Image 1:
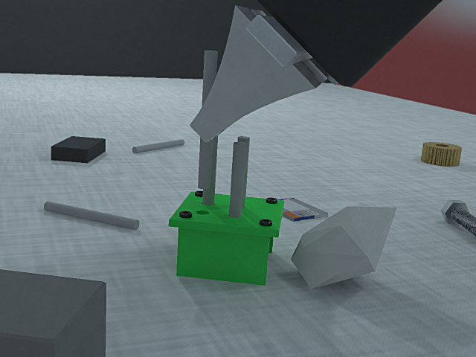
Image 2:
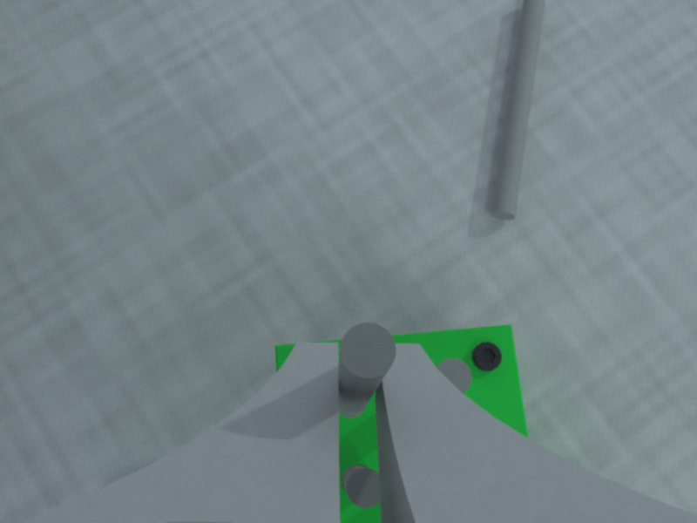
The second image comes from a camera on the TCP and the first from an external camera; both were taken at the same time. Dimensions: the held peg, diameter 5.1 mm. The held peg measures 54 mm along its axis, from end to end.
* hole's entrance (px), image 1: [202, 212]
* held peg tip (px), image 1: [204, 187]
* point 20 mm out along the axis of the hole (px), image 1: [205, 164]
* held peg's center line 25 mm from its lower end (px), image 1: [207, 126]
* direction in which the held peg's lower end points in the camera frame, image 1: [-0.06, 0.97, 0.24]
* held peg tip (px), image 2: [352, 397]
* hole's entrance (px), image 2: [350, 401]
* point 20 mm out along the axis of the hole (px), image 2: [354, 391]
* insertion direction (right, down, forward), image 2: [-0.02, 0.25, 0.97]
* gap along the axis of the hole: 10.5 mm
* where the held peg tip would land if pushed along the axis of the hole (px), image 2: [351, 401]
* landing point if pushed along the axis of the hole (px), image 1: [202, 212]
